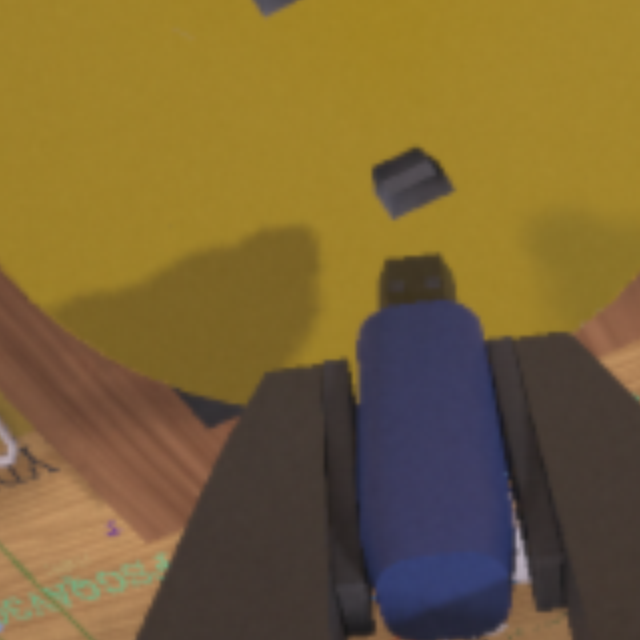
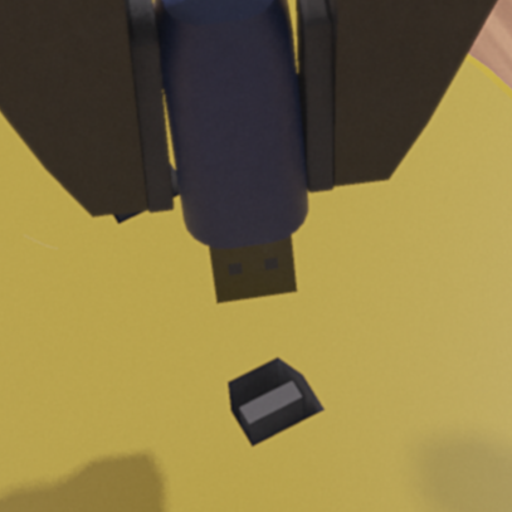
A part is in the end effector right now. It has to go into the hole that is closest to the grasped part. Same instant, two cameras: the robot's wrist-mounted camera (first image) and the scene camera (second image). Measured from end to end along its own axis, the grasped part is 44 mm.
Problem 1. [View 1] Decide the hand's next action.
Tilt the part's rear end 5° away from the camera, pivoting on its tip. Twist it 21° counterclockwise, as seen from its rear end. Shift the part 1 mm right and 2 mm away from the camera. Then guide it straight in.
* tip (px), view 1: [416, 284]
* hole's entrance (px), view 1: [409, 181]
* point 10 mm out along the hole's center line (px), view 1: [415, 228]
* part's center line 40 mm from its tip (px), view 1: [441, 561]
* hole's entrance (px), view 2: [270, 398]
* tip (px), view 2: [252, 269]
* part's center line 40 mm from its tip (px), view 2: [220, 9]
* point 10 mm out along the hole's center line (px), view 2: [267, 353]
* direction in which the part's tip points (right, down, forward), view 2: [0.03, 0.63, 0.77]
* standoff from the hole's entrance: 24 mm
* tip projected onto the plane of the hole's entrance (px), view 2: [260, 380]
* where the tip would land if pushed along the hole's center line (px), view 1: [401, 166]
